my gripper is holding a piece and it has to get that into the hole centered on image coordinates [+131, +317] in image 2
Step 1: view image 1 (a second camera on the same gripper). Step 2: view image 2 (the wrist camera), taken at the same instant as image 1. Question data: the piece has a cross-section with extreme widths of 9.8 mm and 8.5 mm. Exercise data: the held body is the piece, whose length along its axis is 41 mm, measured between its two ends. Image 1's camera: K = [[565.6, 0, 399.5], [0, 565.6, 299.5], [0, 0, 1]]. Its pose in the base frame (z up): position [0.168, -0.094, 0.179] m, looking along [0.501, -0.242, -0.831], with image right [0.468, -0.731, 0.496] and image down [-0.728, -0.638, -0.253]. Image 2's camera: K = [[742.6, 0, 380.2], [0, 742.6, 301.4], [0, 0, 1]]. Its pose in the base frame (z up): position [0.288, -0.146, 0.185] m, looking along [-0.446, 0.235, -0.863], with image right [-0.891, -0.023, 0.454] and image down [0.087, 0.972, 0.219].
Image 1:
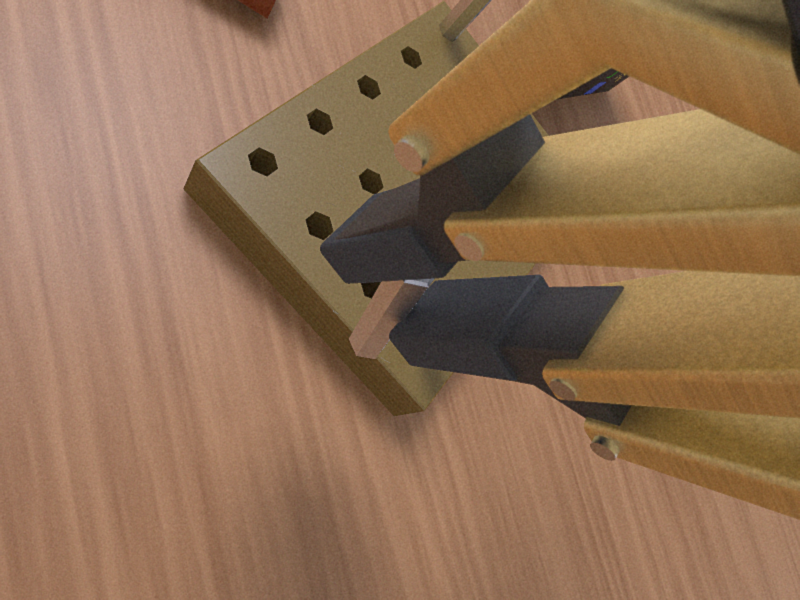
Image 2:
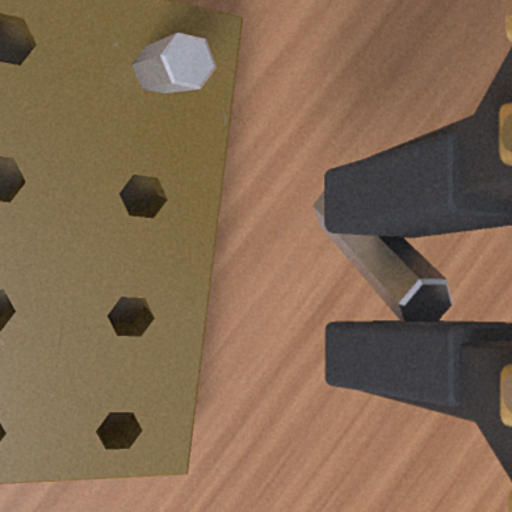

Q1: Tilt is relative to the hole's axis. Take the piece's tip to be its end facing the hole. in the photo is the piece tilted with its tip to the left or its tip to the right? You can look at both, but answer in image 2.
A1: right

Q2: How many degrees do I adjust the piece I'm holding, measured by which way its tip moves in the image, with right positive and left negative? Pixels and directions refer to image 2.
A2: -2°

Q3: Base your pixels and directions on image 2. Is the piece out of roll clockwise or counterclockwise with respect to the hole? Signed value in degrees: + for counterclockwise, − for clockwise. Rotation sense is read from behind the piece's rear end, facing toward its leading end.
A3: +3

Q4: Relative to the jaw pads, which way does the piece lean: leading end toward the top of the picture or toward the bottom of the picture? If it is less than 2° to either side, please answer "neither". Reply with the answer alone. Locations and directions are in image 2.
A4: Up
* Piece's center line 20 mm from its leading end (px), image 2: (374, 248)
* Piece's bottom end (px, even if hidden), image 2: (334, 205)
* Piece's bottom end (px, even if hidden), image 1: (366, 343)
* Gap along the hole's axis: 29 mm
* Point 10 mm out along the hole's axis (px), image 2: (139, 328)
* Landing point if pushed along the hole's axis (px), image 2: (283, 192)

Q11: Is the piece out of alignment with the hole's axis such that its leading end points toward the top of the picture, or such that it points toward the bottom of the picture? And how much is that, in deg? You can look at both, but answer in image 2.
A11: 16° up

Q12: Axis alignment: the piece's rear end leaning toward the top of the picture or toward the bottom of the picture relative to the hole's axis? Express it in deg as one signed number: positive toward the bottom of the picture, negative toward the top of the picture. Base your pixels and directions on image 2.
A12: +16
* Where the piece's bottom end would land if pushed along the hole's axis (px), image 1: (323, 361)
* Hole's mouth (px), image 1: (319, 225)

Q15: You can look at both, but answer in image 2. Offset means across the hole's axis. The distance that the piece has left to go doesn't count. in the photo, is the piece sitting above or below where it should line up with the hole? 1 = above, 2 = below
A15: 1
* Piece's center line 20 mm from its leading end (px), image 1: (388, 310)
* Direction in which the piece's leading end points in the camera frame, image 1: [-0.30, 0.44, 0.85]
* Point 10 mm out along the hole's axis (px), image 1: (331, 213)

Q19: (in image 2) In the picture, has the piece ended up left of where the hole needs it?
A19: No

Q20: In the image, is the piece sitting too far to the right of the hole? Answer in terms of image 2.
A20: Yes
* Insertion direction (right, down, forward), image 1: [-0.50, 0.25, 0.83]
